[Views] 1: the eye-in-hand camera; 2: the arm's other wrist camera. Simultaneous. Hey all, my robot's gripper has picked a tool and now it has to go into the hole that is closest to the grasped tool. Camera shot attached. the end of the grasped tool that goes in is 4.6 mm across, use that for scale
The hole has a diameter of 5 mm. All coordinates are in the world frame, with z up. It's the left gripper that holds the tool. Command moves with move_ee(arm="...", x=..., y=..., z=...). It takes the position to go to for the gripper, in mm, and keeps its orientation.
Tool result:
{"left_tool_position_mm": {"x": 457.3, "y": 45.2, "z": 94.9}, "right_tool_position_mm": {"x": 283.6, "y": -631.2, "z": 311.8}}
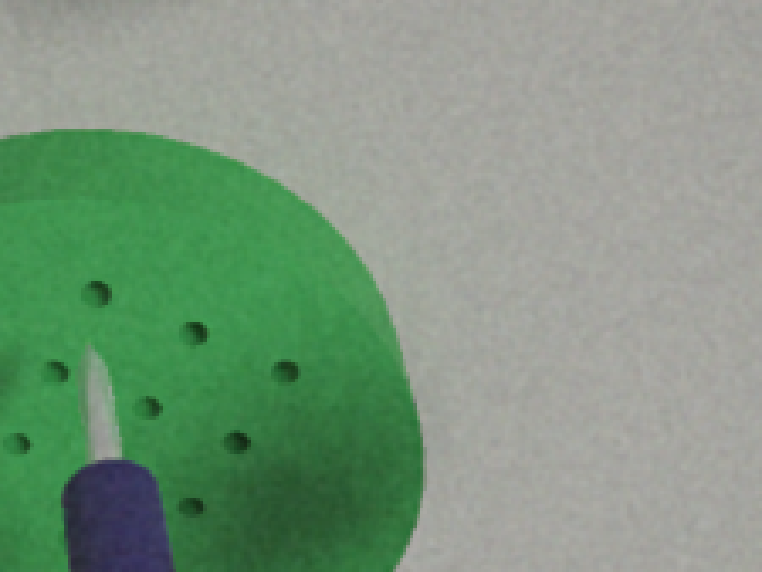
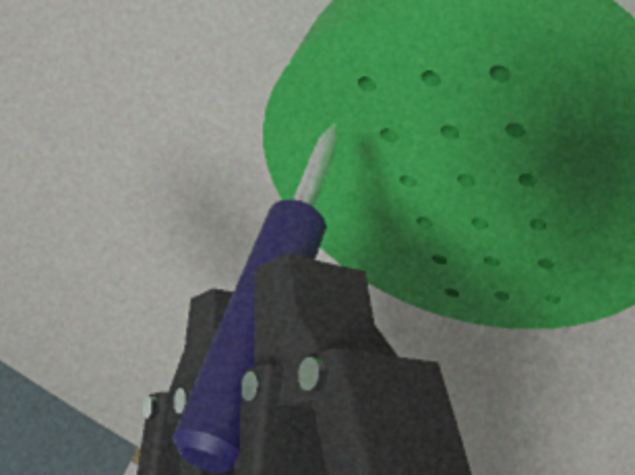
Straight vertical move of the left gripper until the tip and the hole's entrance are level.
move_ee(arm="left", x=457.3, y=45.2, z=76.6)
